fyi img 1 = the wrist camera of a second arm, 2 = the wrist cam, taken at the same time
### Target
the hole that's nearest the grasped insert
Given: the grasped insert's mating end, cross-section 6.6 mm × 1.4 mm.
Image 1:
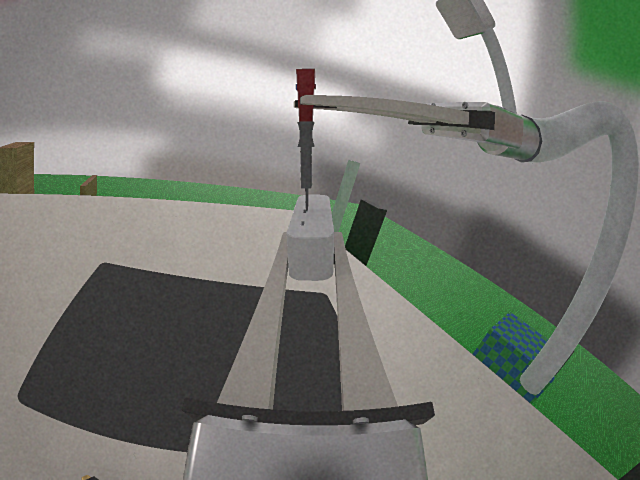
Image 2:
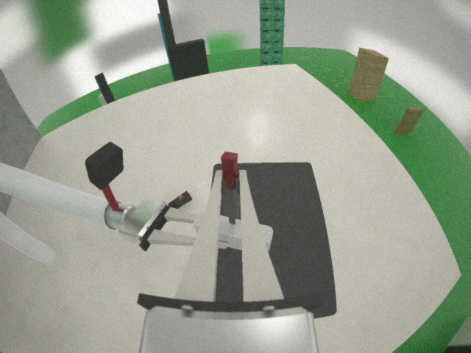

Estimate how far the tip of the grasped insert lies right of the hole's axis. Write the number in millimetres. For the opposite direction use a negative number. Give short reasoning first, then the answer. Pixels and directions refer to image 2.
Tip at (232, 224), hole at (232, 223)
Gap along the axis ≈ 0.1 mm
Pushed straight in, it lands at (232, 224)
Its miss has a component of 0.5 px left
Scale that way ≈ 0.96 px/mm
Offset = 0.5 / 0.96 = 0.5 mm
So: -0.5

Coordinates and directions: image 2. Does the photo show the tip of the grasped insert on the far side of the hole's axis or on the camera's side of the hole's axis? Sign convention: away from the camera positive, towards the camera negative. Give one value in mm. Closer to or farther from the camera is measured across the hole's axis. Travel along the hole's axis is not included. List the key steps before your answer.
Image 2: tip at (232, 224), hole at (232, 223)
Image 1: tip at (307, 210), hole at (304, 211)
Let g be the gap along the axis, d the offset away from image 2's camera, and s the offset to the right in image 2
s ≈ -0.5 mm
In image 2 it looks -0.9 mm out along the axis: 0.63 g + 0.78 d = -0.9
In image 1 it looks 0.1 mm out along the axis: 0.96 g - 0.08 d + 0.28 s = 0.1
Solving: g = 0.1 mm, d = -1.3 mm
So: -1.3

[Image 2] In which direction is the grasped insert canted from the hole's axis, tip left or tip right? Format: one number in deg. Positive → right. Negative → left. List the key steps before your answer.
Tip at (232, 224)
50 mm back along its center line: (230, 187)
If it were straight, that would be at (230, 187)
The difference has a component of 0.0 px right
At about 1.16 px/mm, that's 0.0 / 1.16 = 0.0 mm
Its tail end leans asin(0.0 / 50) = 0° that way
So: 0
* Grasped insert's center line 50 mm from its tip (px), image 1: (306, 125)
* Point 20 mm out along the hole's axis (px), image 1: (304, 177)
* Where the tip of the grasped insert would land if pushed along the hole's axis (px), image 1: (307, 211)

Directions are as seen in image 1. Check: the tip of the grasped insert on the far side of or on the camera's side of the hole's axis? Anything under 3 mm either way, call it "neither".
neither
